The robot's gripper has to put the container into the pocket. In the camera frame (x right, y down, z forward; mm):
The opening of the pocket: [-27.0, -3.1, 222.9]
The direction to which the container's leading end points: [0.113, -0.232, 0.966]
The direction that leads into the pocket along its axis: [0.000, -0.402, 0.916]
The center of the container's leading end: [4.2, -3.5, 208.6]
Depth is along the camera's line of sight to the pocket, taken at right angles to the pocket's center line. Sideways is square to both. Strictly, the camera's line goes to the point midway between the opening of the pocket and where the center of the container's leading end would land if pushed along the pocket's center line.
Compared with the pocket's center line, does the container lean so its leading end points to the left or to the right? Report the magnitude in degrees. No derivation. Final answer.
8 degrees right
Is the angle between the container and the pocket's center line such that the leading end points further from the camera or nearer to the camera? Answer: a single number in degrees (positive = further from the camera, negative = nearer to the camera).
9
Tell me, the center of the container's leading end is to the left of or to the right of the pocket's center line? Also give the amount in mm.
30 mm right
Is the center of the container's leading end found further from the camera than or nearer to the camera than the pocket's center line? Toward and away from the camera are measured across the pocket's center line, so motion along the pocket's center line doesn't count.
Nearer
